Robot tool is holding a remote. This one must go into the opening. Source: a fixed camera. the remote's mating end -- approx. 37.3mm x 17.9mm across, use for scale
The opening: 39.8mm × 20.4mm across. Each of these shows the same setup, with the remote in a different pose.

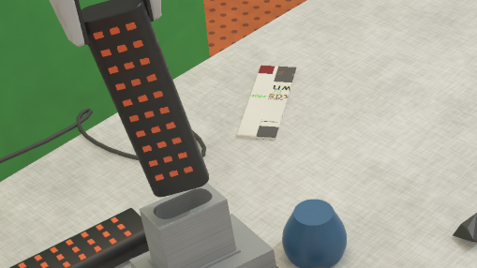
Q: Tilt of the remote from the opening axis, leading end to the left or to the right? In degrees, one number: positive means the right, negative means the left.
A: 8
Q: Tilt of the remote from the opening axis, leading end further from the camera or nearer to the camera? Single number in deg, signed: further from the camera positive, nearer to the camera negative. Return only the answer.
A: 8
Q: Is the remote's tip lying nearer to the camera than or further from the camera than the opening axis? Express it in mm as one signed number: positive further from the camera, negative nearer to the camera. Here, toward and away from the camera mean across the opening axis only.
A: -2.6
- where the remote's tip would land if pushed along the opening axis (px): (185, 205)

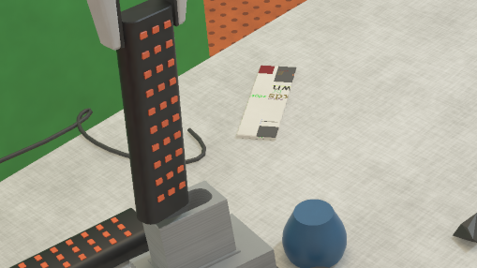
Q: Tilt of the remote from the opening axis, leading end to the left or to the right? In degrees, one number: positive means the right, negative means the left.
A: -6
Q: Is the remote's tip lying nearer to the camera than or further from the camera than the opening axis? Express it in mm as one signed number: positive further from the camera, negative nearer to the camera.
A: -13.8
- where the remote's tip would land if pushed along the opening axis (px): (165, 219)

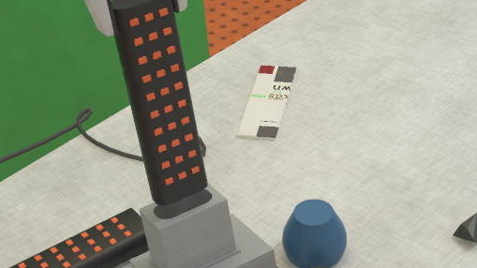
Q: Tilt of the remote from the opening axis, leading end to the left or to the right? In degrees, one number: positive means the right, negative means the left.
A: 0
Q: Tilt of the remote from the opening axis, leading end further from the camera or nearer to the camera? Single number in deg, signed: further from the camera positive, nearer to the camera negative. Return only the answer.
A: 0
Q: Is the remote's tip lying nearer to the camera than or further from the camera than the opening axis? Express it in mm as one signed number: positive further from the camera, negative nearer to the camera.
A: 0.0
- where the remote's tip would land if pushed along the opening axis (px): (182, 203)

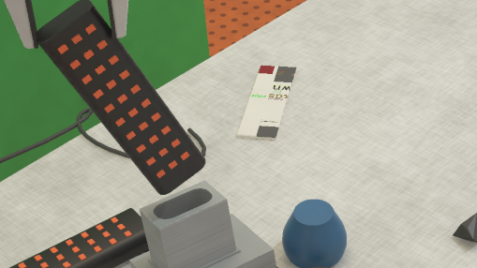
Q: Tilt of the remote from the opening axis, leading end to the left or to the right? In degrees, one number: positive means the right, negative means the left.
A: 20
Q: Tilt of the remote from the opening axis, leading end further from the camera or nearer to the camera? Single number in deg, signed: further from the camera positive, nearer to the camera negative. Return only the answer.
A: 9
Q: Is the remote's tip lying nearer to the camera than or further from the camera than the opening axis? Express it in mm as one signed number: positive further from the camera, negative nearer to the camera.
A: 1.2
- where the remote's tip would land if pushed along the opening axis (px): (186, 201)

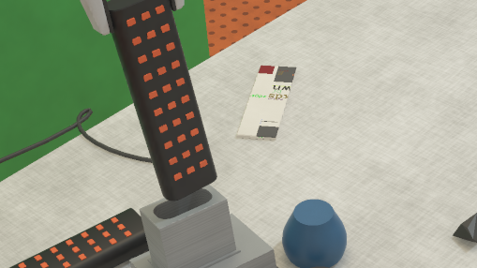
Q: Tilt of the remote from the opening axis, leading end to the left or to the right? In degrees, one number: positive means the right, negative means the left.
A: 4
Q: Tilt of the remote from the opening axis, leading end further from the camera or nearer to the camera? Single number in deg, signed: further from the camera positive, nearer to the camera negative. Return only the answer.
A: 2
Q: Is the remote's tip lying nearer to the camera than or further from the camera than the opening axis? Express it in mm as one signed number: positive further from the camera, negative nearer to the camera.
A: 0.2
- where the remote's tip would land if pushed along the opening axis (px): (193, 201)

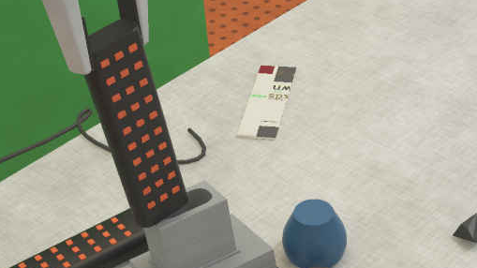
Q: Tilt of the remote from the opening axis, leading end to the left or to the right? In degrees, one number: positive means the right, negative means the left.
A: 4
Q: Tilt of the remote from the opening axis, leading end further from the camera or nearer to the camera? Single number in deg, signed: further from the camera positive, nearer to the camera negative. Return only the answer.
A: 8
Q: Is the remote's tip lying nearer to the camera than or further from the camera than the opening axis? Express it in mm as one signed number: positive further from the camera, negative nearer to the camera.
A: -6.1
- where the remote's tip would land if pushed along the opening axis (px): (162, 213)

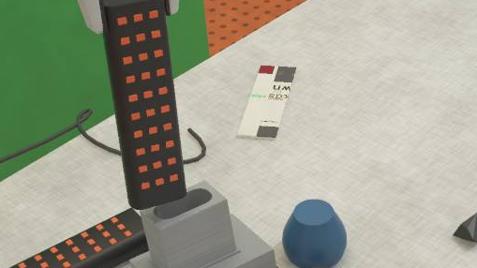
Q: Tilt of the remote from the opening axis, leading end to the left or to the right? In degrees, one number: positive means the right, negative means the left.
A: -4
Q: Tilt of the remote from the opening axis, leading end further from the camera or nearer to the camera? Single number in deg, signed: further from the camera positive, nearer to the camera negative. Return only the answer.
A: -1
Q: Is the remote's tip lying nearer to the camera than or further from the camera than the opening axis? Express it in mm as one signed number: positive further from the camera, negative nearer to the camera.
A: -5.8
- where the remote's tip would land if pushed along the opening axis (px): (161, 213)

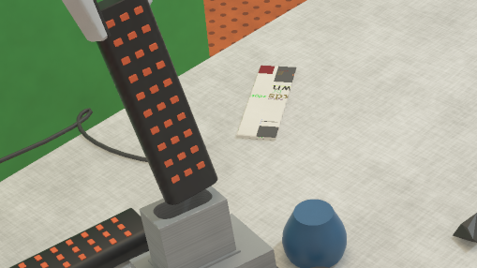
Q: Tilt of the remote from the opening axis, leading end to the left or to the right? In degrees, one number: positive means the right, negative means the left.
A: 10
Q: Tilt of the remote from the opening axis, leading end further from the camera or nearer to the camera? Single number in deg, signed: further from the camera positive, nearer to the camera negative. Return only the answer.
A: -5
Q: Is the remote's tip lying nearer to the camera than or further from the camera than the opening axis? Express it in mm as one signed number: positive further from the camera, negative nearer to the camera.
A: 1.2
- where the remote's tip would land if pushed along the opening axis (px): (193, 200)
